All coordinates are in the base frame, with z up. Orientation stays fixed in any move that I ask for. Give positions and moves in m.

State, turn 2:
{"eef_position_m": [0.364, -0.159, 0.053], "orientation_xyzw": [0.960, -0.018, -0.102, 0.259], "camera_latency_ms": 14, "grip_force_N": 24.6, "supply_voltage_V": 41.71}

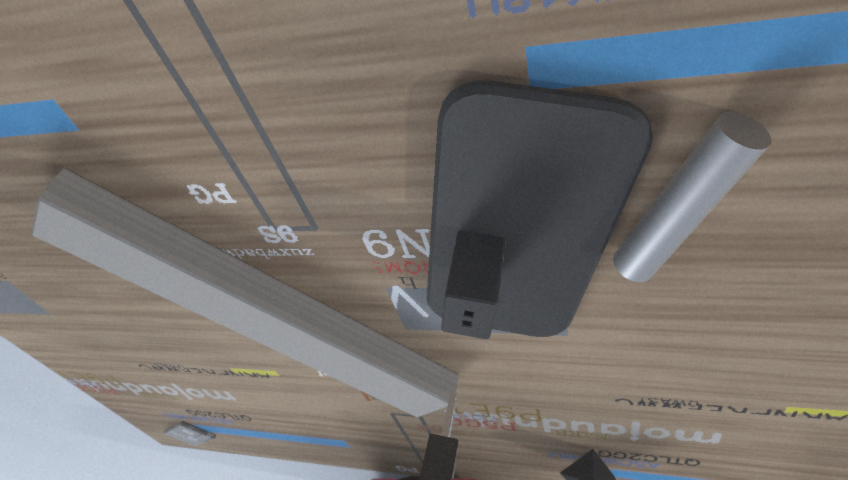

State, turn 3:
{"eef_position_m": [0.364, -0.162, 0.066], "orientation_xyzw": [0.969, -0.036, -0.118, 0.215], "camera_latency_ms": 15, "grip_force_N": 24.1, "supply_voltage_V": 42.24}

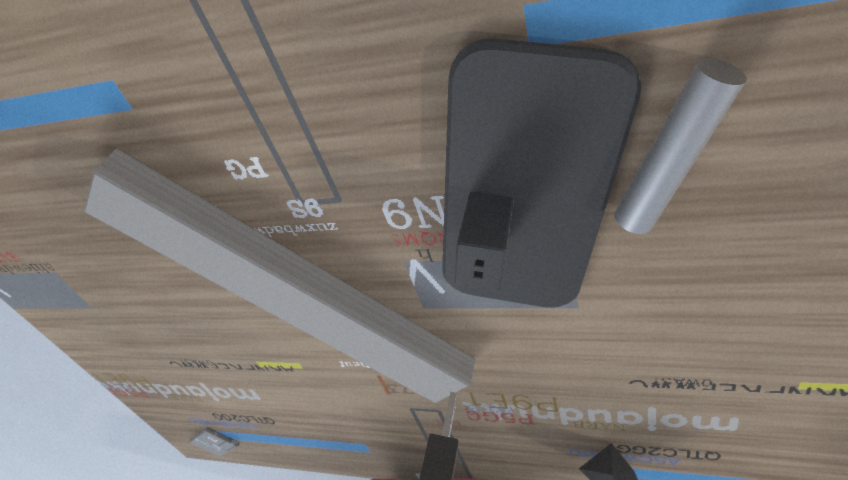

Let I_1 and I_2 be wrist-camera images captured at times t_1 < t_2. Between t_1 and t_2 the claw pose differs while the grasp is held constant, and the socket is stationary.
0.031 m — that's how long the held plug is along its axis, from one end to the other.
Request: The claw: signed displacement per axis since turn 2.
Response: [0.000, -0.003, 0.013]
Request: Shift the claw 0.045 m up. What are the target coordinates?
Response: [0.364, -0.162, 0.111]
